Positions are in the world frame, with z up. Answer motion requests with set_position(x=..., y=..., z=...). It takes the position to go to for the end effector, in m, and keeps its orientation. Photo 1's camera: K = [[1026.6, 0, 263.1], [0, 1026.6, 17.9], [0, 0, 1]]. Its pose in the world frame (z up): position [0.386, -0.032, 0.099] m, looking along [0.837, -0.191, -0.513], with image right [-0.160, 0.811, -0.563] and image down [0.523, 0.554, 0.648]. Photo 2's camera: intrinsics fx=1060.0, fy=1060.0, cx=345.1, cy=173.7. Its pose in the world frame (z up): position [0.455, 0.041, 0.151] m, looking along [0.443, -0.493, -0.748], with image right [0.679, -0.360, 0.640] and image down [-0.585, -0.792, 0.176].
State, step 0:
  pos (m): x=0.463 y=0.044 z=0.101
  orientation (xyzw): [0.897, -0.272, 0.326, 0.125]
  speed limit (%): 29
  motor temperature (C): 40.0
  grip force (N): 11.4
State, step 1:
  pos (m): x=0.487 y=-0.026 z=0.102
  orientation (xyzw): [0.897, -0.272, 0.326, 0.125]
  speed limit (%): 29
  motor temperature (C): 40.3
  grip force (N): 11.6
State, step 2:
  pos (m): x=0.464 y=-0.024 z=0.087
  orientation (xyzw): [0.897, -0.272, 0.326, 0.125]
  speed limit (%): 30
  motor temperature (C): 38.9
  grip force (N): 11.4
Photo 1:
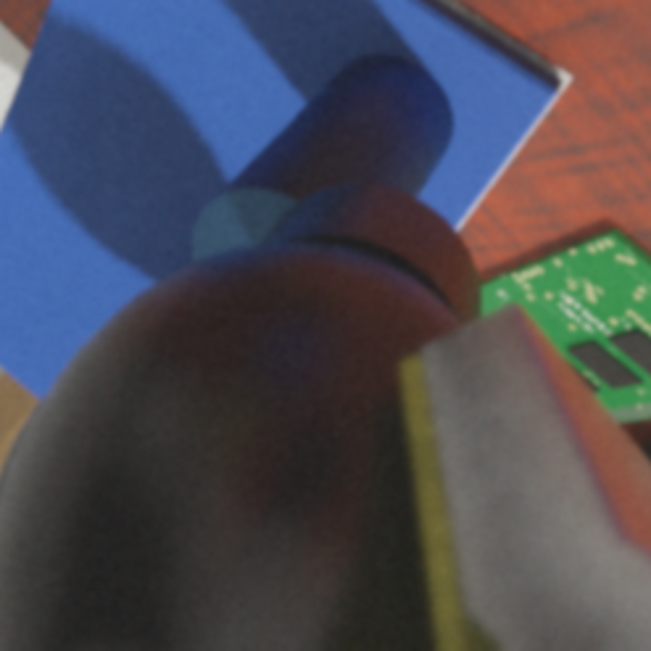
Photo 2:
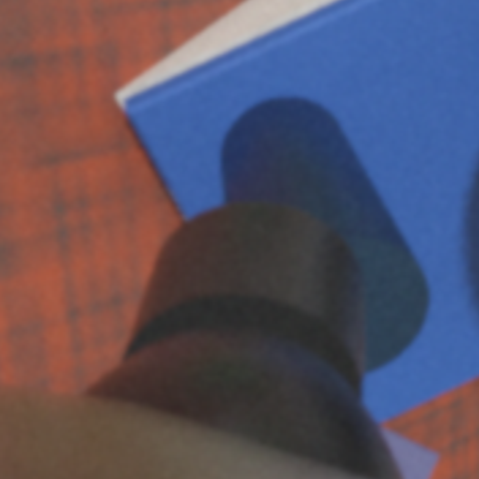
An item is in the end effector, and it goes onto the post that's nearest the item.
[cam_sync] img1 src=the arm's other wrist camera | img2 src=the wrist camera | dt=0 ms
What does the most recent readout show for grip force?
11.4 N
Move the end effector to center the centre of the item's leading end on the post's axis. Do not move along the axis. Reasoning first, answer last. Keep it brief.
Now at x=0.464 y=-0.024 z=0.087
Move by x=0.007 y=-0.011 z=0.004
x: 0.464 + 0.007 = 0.471
y: -0.024 - 0.011 = -0.035
z: 0.087 + 0.004 = 0.091
Answer: set_position(x=0.471, y=-0.035, z=0.091)
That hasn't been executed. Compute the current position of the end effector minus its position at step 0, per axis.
x=0.001 y=-0.068 z=-0.014
